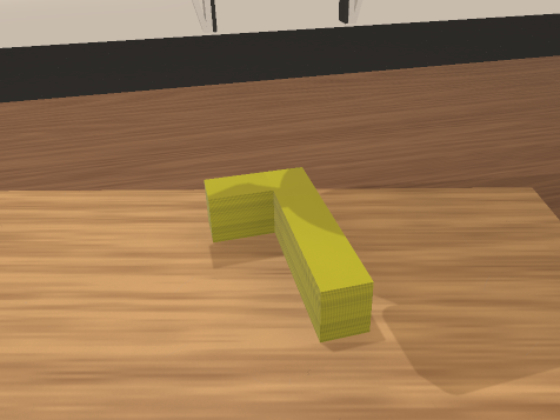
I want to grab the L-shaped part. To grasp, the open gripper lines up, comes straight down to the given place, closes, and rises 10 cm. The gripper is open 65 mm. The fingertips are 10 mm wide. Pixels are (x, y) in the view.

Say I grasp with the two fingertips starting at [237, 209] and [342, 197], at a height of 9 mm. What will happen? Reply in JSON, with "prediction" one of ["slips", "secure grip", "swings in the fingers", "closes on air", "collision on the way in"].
{"prediction": "collision on the way in"}
